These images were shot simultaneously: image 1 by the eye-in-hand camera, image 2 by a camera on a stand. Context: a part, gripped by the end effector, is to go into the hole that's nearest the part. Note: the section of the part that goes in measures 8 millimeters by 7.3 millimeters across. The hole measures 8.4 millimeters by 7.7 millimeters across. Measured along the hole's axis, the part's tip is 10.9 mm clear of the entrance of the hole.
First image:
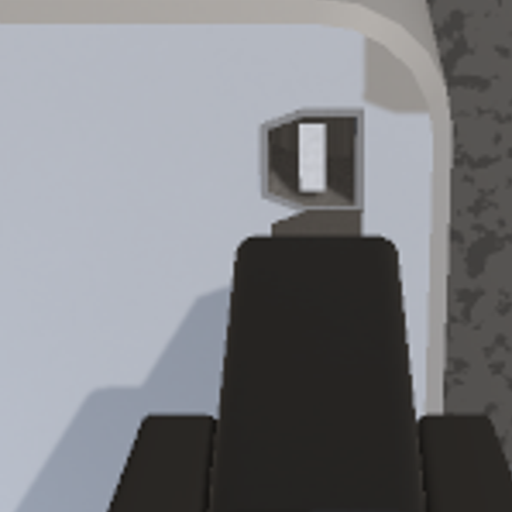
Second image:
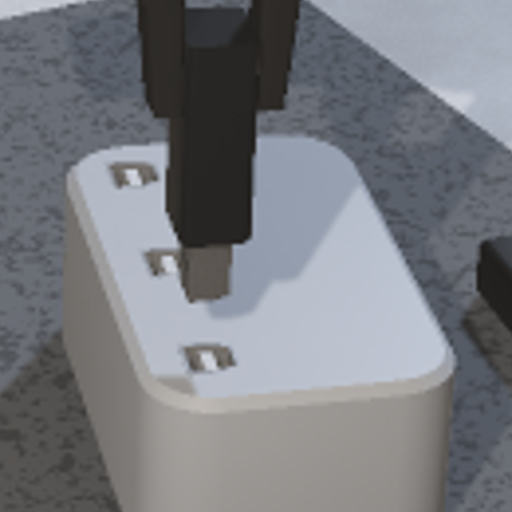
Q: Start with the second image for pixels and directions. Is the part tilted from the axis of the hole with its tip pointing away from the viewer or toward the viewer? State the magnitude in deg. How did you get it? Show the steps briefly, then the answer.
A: If it were straight, the part would be seen about 60° from end-on
It's seen about 60° from end-on
Its rear end leans 60 - 60 = 0°
So: 0°

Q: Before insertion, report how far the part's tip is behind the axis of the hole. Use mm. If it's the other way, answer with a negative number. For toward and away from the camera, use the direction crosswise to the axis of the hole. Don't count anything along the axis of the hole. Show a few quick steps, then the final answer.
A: The second image: tip at x=204, y=289, hole at x=209, y=357
The first image: tip at x=316, y=253, hole at x=312, y=161
Let g be the gap along the axis, d the offset away from the second image's camera, and s the offset to the right in the second image
s ≈ -1.3 mm
In the second image it looks 11.2 mm out along the axis: 0.86 g + 0.51 d = 11.2
In the first image it looks 7.6 mm out along the axis: 0.37 g + 0.91 d - 0.21 s = 7.6
Solving: g = 10.9 mm, d = 3.6 mm
So: +3.6
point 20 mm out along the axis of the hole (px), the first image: x=311, y=257
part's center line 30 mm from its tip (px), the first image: x=316, y=443
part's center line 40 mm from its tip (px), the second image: x=214, y=74
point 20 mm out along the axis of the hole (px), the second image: x=214, y=252
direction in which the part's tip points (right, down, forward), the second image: [-0.08, 0.92, 0.39]
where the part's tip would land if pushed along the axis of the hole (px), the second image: x=202, y=346
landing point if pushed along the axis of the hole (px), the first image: x=316, y=201

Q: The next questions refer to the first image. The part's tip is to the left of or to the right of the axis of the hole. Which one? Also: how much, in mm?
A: right, 0.4 mm

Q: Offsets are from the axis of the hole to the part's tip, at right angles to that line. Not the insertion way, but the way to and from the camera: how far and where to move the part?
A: 3.8 mm closer to the camera

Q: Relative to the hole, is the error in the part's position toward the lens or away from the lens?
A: Away from the lens
